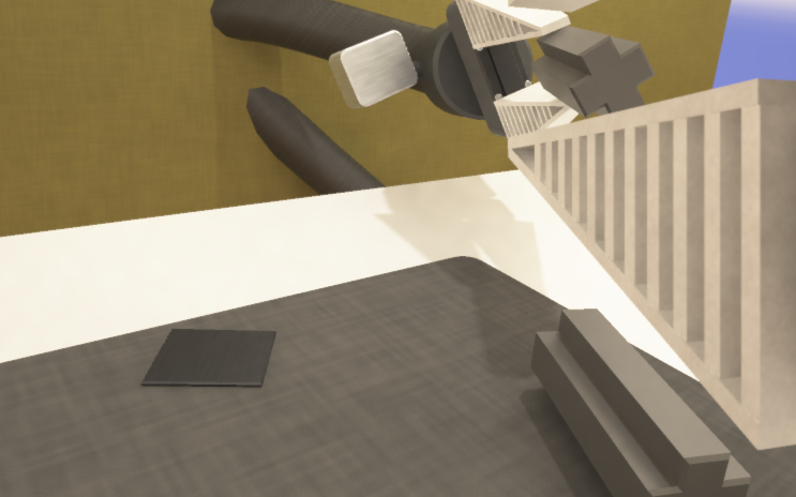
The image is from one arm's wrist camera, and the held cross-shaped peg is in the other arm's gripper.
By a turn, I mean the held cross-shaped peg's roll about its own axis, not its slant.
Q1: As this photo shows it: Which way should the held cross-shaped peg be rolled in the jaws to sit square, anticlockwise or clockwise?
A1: Clockwise
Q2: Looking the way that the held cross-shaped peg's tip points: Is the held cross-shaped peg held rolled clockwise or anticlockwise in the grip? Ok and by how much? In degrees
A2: Clockwise, 10.3°
